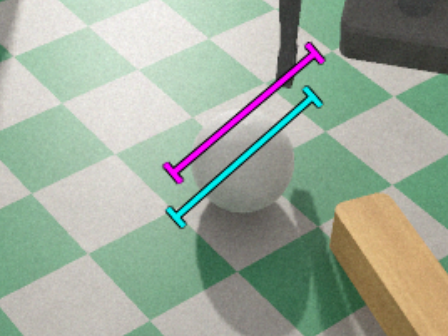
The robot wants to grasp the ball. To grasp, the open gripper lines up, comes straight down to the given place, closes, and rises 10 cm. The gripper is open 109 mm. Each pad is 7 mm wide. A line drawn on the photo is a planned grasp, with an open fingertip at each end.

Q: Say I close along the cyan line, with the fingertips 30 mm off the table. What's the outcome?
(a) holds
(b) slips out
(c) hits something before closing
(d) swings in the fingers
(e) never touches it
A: a
